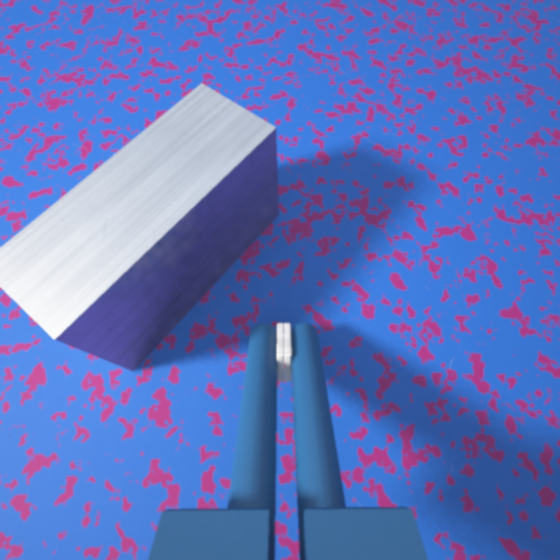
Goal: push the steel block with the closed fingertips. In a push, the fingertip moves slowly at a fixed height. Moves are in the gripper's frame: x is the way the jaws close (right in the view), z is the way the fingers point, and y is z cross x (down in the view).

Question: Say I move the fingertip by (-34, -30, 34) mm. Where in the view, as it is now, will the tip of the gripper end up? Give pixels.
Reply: (205, 236)

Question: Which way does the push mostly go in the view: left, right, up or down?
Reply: up

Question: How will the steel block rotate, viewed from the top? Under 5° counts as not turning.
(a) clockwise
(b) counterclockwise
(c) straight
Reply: b

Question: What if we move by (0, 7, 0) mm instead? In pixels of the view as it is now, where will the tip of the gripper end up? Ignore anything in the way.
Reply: (284, 349)

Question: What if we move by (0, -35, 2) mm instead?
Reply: (282, 250)
